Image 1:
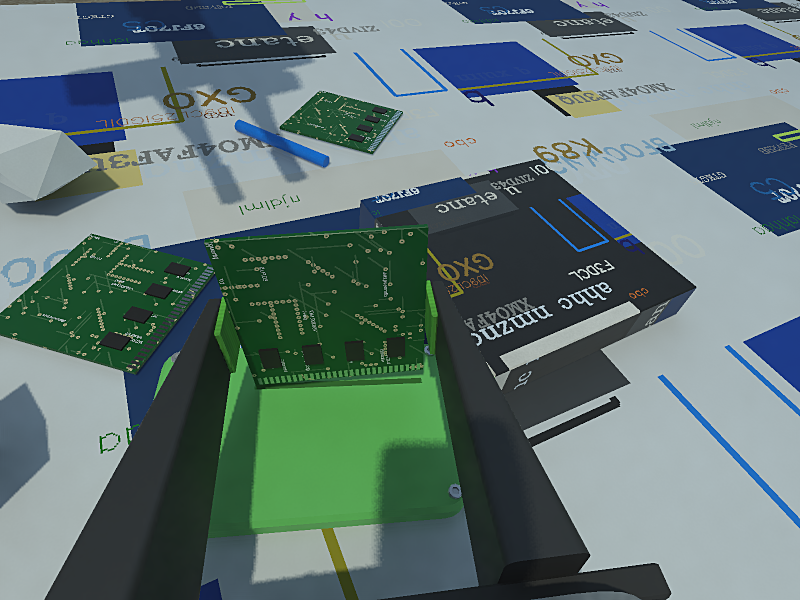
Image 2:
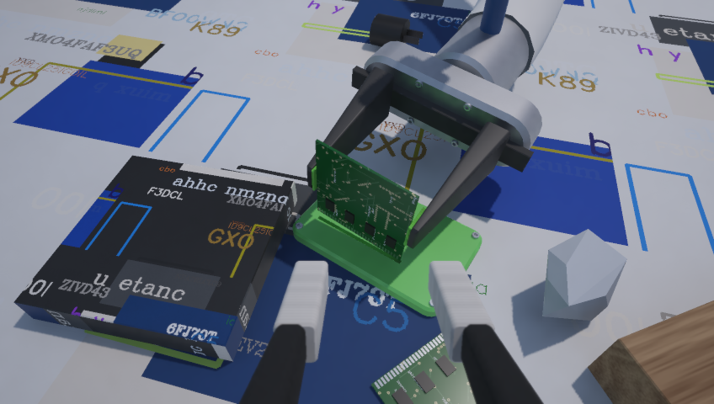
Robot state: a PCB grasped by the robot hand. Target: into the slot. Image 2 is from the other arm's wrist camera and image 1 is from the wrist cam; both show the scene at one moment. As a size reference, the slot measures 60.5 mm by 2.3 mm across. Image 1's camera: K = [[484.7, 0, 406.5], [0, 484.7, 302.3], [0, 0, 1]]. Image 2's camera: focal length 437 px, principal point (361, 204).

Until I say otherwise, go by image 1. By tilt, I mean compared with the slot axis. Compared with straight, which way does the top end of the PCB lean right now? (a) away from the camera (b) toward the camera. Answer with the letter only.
a
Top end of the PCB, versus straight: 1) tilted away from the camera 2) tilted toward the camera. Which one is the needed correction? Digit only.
2
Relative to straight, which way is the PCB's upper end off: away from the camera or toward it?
Its upper end is off away from the camera.
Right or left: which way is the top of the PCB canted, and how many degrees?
Left, 6 degrees
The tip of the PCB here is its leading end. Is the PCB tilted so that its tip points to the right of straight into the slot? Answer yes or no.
yes
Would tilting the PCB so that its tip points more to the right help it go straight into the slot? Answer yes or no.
no
